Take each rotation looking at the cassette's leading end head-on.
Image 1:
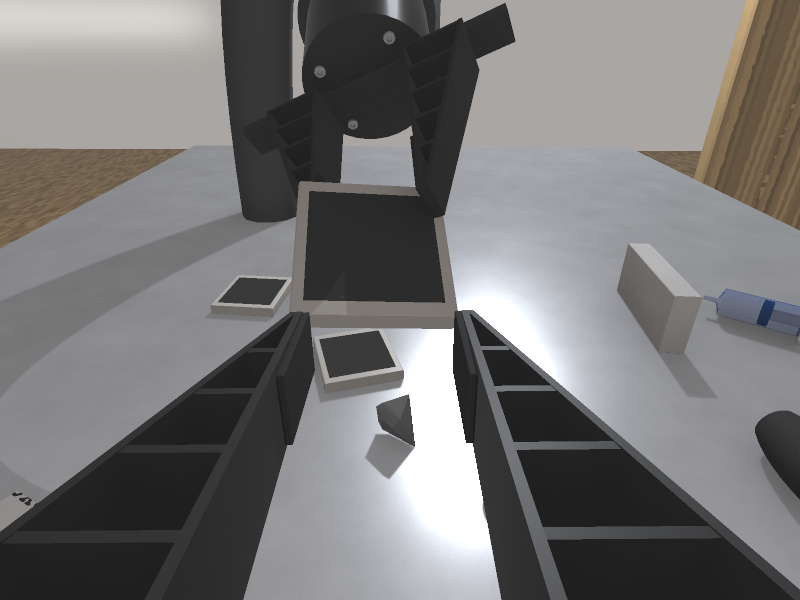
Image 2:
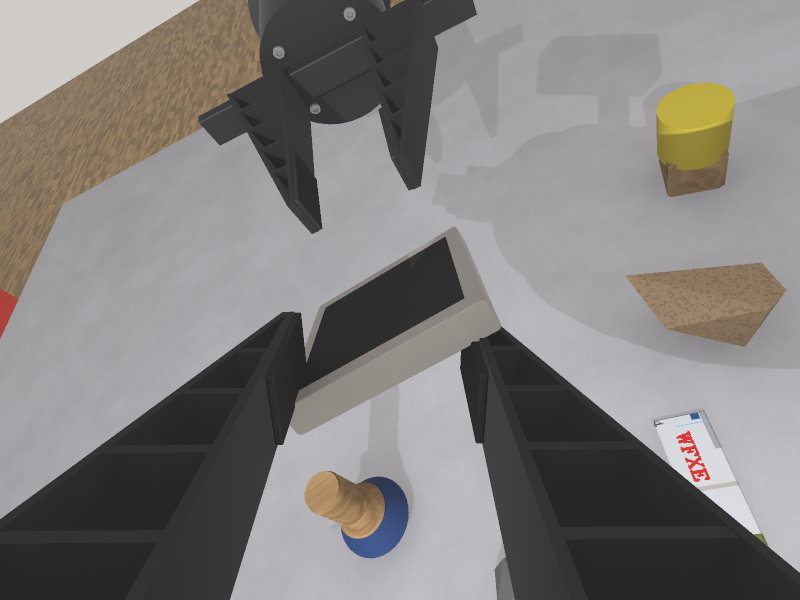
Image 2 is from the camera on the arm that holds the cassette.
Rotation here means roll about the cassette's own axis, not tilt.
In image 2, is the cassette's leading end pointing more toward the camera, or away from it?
away

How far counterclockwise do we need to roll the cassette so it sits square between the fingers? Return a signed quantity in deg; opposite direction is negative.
+31
